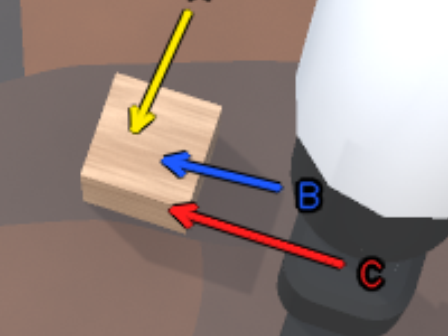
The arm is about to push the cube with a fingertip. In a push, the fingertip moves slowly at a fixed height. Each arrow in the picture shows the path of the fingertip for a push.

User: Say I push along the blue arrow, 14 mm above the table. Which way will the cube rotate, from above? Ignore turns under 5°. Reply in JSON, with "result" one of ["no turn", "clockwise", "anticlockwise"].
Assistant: {"result": "no turn"}
